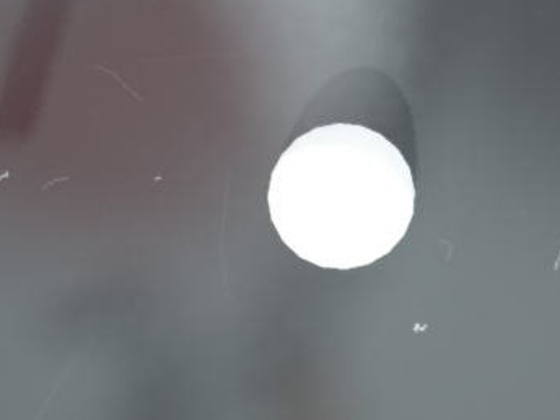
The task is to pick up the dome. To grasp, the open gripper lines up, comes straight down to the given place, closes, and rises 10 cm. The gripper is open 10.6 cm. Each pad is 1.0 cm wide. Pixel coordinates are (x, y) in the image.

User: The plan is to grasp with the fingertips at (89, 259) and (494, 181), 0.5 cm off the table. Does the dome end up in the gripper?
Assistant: Yes
